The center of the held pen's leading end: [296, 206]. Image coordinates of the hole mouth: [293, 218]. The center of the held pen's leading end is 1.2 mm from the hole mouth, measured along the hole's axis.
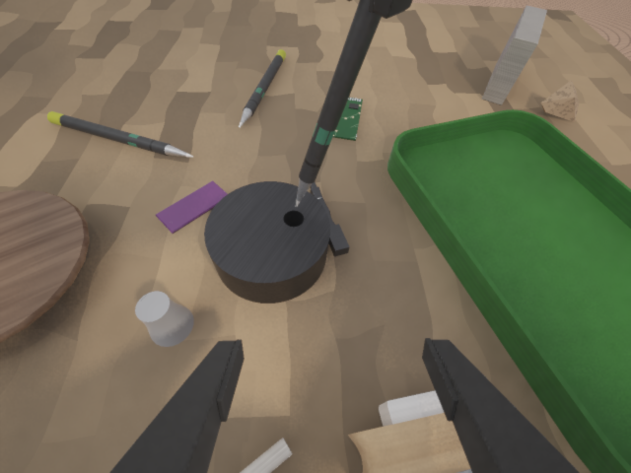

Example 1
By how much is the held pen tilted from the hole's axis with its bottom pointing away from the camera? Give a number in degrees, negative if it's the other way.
-6
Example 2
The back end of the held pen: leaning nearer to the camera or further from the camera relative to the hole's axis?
further
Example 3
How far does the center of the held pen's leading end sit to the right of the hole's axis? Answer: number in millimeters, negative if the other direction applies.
1.4
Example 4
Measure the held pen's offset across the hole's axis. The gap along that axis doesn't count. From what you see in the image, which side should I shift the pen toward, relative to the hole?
The left
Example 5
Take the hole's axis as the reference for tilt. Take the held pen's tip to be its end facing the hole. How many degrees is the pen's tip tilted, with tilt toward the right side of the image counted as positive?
-15°
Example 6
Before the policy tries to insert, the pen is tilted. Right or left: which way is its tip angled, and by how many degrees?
Left, 15 degrees
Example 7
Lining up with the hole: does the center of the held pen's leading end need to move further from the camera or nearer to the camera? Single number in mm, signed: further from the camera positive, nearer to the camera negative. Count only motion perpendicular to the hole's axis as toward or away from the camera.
-7.2
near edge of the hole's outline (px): [293, 226]
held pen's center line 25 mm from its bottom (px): [310, 168]
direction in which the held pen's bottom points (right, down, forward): [-0.31, 0.63, 0.72]
